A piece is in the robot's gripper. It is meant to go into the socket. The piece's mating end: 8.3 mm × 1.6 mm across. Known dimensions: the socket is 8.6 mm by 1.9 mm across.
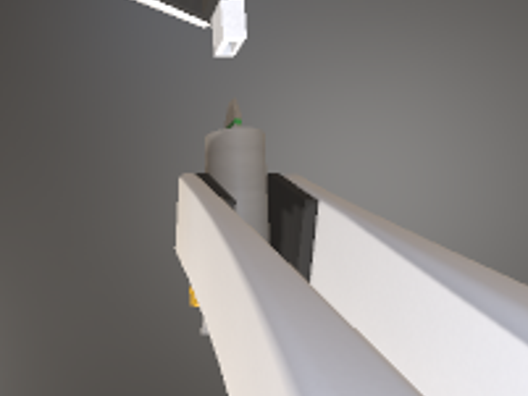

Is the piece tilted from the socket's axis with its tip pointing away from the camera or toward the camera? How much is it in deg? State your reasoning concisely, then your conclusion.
If it were straight, the piece would be seen about 76° from end-on
It's seen about 73° from end-on
Its tail end leans 76 - 73 = 3° toward the camera, so its tip points away from the camera
Answer: away, 3°
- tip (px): (232, 100)
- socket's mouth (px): (230, 48)
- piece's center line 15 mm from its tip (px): (235, 169)
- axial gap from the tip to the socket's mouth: 10.9 mm
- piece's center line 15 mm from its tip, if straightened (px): (238, 170)
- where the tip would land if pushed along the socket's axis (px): (228, 50)
